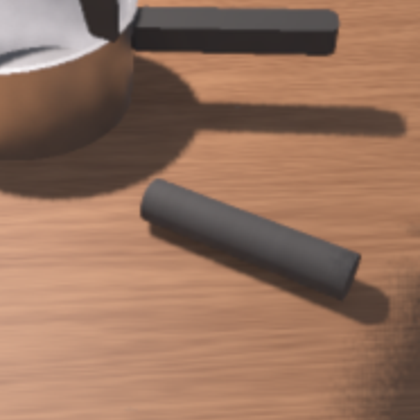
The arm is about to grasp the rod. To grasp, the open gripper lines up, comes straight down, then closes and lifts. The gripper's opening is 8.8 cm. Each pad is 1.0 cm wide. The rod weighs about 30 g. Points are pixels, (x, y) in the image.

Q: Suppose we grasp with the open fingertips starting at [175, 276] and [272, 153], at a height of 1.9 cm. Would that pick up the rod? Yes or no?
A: No
